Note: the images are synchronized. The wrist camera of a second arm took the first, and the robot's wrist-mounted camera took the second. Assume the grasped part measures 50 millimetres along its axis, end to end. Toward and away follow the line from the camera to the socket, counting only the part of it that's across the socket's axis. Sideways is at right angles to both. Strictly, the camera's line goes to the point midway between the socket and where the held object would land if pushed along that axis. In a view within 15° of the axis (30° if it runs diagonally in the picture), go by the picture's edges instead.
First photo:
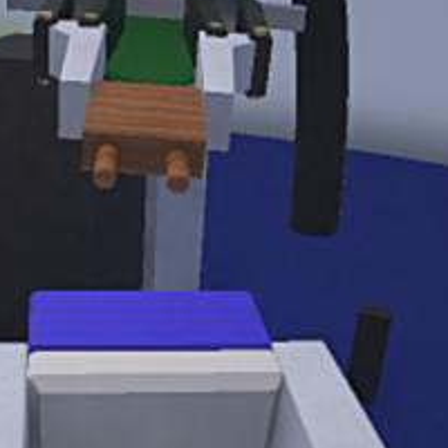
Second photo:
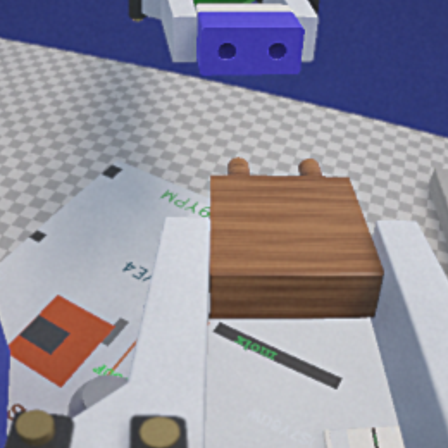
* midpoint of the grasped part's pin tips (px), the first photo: (140, 182)
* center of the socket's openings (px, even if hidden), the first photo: (139, 339)
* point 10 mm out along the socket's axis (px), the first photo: (134, 308)
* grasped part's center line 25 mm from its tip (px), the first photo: (144, 137)
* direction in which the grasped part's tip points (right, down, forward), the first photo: [-0.13, 0.58, -0.80]
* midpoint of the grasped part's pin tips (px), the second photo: (273, 166)
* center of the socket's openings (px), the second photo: (252, 51)
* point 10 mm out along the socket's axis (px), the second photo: (257, 64)
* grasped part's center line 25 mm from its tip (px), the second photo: (283, 221)
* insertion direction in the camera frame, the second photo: [-0.14, -0.60, 0.79]
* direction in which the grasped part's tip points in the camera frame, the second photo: [-0.02, -0.50, 0.87]
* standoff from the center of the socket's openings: 68 mm
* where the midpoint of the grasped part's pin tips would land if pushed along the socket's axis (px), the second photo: (232, 50)
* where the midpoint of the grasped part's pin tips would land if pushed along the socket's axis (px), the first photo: (182, 337)
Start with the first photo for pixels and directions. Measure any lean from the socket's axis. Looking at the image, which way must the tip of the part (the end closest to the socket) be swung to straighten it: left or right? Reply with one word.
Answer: right
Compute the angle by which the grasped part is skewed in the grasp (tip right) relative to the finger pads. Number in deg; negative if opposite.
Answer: 1
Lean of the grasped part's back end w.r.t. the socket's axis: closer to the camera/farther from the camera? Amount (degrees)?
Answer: 5° closer
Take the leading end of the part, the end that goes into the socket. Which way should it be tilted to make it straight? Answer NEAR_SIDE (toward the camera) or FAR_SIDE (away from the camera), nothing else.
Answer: NEAR_SIDE
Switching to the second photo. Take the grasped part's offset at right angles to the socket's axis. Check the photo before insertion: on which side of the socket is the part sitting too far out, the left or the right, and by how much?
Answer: The left, 6 mm
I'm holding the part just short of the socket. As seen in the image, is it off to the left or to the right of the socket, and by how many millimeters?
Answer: To the left, 6 mm
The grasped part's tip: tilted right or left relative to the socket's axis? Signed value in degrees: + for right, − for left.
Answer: 4
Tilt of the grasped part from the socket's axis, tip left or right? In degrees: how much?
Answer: 4° right
